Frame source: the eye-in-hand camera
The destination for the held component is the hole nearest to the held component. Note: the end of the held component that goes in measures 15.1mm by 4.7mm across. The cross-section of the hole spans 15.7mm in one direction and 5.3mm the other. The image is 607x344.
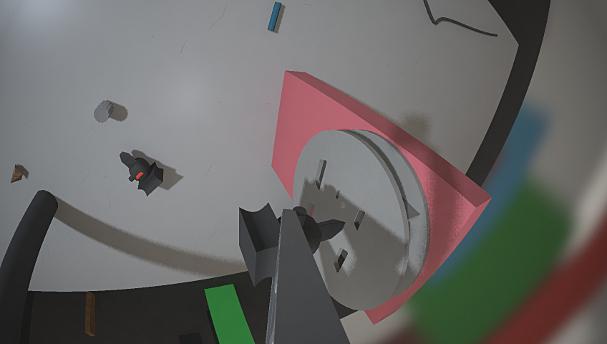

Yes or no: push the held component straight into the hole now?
No. Shift the held component 0.0009 m up in the image and 0.0016 m toward the camera. Then slide it straight in.
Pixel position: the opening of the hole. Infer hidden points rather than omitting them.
(358, 219)
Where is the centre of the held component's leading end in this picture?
(342, 225)
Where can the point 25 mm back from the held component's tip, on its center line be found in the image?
(306, 234)
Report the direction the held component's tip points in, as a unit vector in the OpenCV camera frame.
[0.89, -0.11, 0.45]
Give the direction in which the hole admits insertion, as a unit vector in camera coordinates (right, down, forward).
[0.89, -0.11, 0.45]
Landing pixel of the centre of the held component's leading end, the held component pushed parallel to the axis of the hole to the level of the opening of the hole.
(357, 220)
